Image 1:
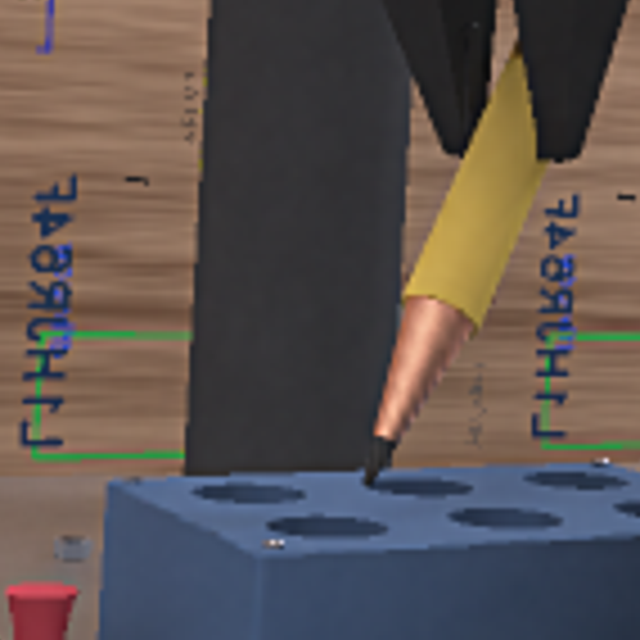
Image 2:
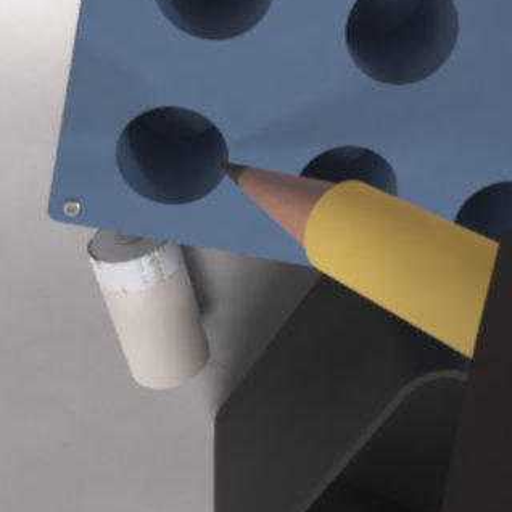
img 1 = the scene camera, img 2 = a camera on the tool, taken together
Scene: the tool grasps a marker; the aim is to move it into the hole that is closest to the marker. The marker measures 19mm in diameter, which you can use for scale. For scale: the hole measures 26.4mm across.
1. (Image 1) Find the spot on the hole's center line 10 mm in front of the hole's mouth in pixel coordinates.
(329, 480)
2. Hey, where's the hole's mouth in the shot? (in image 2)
(172, 157)
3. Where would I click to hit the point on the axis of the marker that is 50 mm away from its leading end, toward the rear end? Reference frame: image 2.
(367, 239)
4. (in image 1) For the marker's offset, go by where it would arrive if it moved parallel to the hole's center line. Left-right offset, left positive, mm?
-7.9 mm
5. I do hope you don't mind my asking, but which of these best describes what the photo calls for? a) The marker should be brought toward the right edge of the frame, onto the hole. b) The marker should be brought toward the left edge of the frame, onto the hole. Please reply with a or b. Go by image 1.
b
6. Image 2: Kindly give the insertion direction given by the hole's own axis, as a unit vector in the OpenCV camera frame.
[-0.14, -0.51, 0.85]
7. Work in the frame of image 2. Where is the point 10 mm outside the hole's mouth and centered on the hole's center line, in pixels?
(170, 177)
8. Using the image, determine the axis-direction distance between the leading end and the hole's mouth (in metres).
0.0078 m
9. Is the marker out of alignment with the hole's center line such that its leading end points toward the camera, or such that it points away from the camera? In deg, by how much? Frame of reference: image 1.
toward, 28 degrees
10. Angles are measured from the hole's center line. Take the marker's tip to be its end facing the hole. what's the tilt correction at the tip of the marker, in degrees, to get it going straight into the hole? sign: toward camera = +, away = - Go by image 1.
-28°
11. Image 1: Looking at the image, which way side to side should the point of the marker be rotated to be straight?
Right
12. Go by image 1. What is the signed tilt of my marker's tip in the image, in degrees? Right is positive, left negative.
-20°
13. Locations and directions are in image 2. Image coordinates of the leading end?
(222, 165)
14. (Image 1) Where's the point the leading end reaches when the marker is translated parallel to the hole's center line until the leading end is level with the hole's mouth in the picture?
(364, 521)
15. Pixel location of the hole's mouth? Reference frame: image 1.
(327, 527)
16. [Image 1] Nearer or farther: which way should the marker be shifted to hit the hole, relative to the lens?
Nearer
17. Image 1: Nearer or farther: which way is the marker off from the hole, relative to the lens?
Farther
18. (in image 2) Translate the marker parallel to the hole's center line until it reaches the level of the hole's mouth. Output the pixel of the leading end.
(222, 149)
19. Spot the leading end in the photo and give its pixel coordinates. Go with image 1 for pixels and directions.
(366, 485)
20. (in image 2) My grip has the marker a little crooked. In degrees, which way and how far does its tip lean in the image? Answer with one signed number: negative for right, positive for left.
32°
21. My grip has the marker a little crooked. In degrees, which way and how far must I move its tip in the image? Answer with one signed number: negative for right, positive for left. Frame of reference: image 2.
-32°
